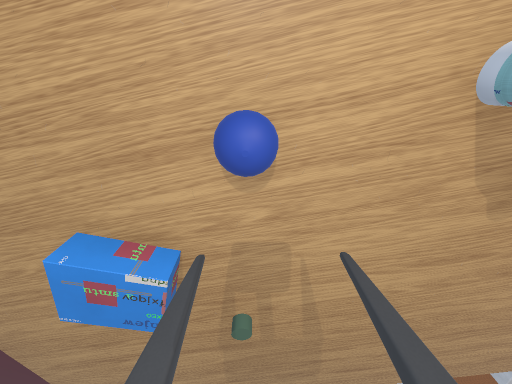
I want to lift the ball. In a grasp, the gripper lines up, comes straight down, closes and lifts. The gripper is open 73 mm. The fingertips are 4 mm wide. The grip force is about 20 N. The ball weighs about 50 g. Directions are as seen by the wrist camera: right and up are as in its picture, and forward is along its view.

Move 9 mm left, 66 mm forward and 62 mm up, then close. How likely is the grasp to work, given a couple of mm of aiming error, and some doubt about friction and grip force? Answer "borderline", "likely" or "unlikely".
borderline

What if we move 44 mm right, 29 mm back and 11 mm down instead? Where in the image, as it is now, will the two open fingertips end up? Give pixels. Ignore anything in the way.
[298, 307] and [480, 303]

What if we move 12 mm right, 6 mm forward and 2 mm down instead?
[228, 256] and [355, 254]
